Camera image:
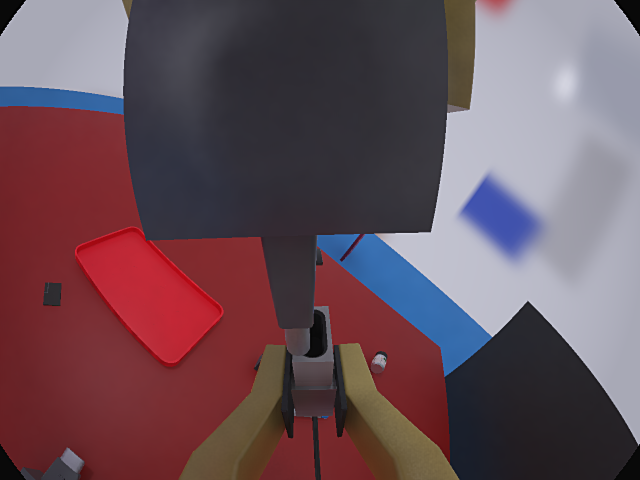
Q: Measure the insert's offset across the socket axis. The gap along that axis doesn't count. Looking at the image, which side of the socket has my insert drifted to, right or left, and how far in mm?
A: Left, 4.4 mm

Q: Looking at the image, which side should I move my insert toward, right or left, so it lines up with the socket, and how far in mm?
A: Right, 4.4 mm

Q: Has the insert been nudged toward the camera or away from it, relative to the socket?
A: Toward it

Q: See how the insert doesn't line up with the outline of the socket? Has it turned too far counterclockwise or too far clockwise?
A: counterclockwise

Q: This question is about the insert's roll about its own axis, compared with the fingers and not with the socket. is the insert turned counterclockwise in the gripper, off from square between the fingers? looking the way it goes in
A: yes

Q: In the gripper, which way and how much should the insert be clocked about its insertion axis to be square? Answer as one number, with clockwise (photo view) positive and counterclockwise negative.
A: 14°
